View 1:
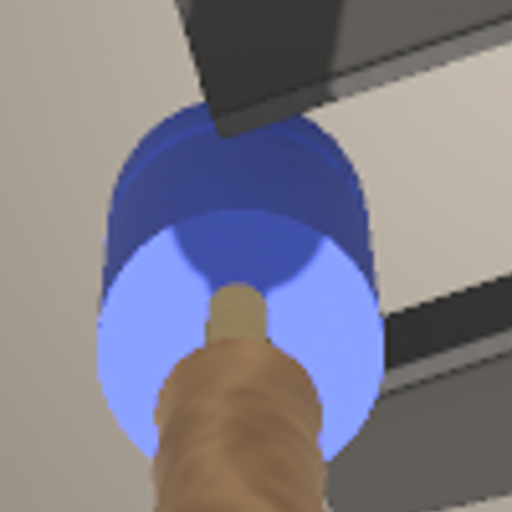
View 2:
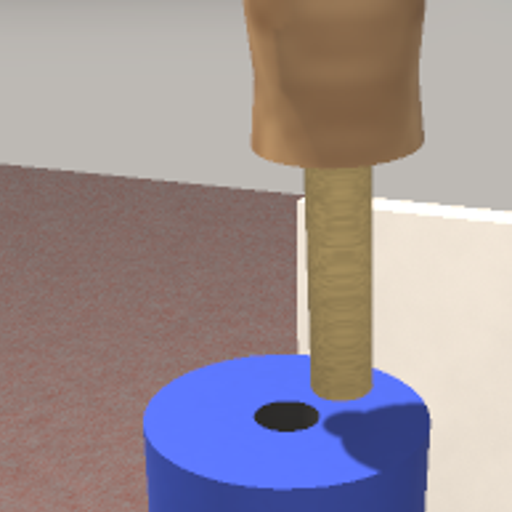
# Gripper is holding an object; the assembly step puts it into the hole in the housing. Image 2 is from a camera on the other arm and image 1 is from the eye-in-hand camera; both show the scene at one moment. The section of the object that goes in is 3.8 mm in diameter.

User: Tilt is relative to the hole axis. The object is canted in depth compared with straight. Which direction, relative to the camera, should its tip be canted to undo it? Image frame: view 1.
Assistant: Away from the camera
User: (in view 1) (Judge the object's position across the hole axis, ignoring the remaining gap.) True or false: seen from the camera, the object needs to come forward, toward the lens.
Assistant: False
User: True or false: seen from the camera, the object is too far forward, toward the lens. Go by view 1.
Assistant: True
